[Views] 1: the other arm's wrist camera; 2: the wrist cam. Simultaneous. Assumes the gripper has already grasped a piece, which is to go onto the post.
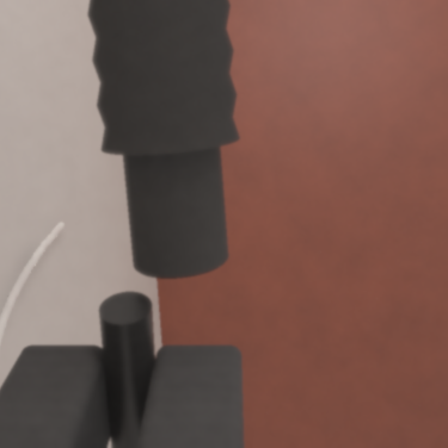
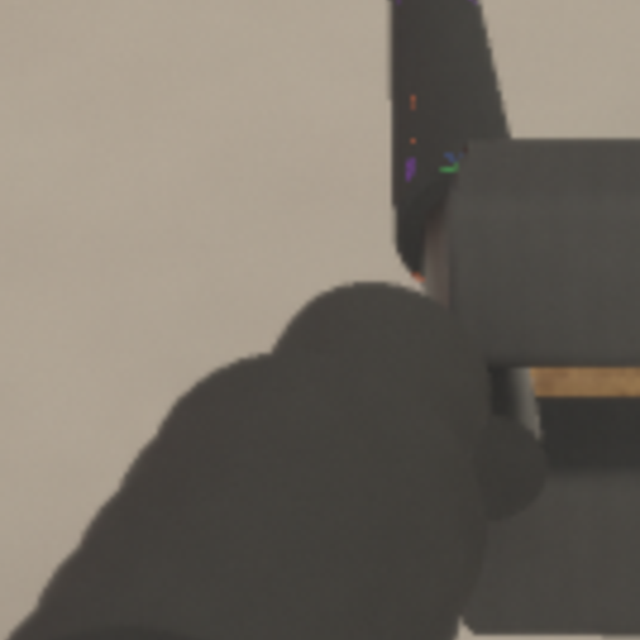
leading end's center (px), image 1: [181, 261]
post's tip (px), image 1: [125, 307]
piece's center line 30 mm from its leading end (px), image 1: [160, 23]
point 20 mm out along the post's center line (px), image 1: [114, 151]
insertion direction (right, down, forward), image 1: [0.00, 0.94, 0.34]
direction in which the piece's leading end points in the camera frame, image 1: [0.07, 0.99, 0.11]
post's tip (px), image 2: [490, 468]
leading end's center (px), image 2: [382, 382]
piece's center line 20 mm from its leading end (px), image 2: [287, 561]
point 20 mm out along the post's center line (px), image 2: [510, 629]
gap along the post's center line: 2.6 mm
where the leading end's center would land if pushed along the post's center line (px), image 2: [382, 366]
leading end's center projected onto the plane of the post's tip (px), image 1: [182, 278]

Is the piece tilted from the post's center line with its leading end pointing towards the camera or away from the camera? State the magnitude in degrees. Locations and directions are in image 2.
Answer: towards, 4 degrees

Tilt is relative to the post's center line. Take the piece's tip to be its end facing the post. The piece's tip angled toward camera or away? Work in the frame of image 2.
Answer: toward

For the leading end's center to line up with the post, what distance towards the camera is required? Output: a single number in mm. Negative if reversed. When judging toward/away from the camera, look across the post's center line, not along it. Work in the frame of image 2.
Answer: -6.4

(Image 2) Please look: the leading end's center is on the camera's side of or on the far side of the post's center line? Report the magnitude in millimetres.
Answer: camera's side, 6.4 mm

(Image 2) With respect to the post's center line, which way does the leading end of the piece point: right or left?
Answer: right

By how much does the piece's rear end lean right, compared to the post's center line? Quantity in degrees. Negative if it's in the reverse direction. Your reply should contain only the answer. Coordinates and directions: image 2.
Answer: -13
